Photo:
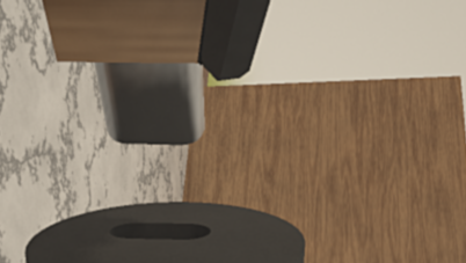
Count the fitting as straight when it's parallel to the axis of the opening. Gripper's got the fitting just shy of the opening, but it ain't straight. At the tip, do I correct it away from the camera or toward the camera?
Toward
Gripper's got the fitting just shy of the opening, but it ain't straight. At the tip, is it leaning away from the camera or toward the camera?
Away
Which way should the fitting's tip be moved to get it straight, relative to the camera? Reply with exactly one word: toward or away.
toward
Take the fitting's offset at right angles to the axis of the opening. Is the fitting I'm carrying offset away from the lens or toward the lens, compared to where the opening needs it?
It's offset toward the lens.
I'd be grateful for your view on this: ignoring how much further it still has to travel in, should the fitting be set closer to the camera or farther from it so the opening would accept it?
farther
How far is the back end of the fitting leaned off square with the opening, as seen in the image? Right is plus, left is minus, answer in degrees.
-3°
